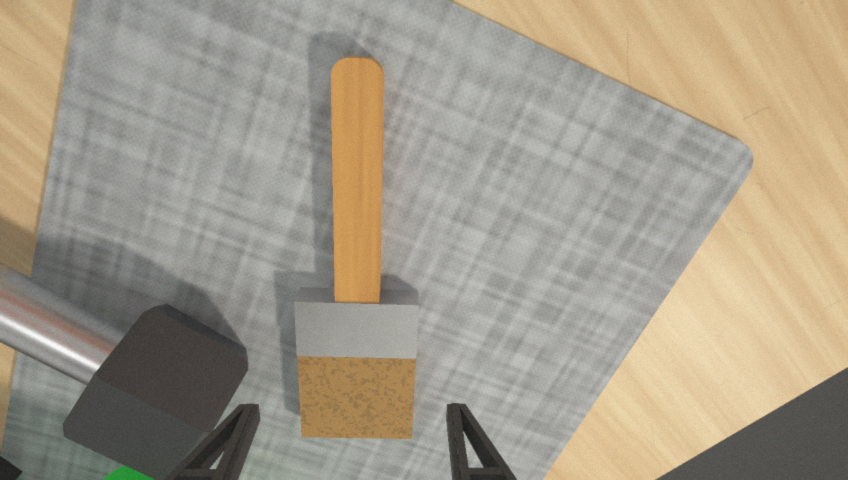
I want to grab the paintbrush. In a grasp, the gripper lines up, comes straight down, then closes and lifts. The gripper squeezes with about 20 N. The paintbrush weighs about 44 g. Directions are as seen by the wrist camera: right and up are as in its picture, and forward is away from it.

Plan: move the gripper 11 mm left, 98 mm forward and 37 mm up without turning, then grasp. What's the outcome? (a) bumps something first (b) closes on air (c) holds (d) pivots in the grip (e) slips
c

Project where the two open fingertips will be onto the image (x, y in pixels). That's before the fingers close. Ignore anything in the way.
(312, 235) and (408, 236)

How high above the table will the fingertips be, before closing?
9 mm
